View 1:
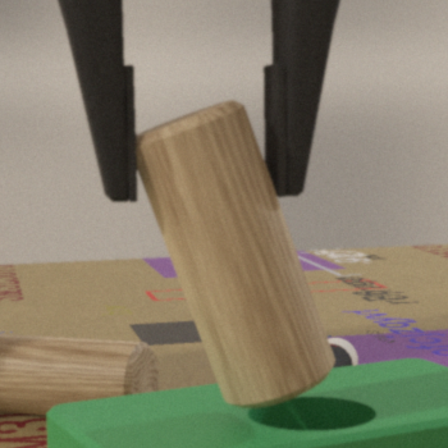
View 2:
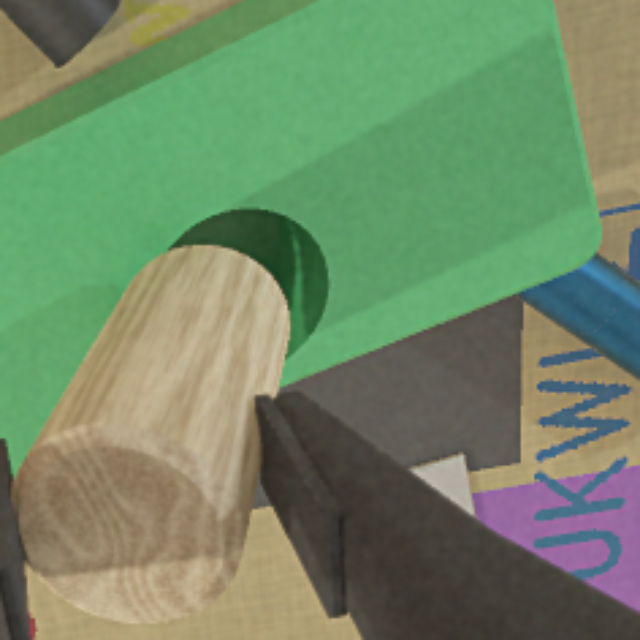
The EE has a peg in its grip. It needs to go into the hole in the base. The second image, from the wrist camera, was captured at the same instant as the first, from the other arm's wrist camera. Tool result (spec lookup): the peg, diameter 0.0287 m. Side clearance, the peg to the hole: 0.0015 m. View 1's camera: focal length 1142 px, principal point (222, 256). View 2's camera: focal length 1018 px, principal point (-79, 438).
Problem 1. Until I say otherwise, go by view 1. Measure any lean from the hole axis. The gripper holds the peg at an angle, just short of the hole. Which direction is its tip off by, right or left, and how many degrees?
Right, 19 degrees
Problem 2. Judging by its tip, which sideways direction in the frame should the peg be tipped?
Left
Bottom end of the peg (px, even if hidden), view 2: (203, 321)
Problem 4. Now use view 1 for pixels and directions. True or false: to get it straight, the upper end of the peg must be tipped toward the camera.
False
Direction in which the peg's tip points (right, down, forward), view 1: [0.34, 0.92, 0.17]
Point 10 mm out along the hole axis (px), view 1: (311, 373)
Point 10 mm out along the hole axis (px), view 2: (251, 315)
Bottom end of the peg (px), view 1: (281, 385)
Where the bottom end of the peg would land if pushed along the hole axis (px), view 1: (282, 415)
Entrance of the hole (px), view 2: (238, 296)
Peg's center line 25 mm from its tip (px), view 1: (247, 291)
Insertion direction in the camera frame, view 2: [0.05, -0.44, 0.89]
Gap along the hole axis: 8 mm
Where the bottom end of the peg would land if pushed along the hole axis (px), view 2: (195, 306)
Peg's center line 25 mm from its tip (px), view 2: (179, 381)
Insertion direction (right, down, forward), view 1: [0.02, 0.99, 0.13]
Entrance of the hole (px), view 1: (311, 412)
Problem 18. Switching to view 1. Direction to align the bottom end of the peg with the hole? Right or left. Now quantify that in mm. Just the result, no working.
7 mm right
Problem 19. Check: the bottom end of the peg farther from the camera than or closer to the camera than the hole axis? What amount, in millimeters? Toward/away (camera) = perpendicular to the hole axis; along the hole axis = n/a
2 mm closer
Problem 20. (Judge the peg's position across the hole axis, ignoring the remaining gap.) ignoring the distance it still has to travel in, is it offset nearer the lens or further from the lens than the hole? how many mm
nearer the lens, 2 mm
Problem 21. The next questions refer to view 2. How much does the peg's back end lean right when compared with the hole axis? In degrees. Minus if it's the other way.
-19
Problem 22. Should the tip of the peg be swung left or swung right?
It should be swung left.
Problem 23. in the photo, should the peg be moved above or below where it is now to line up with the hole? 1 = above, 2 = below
1
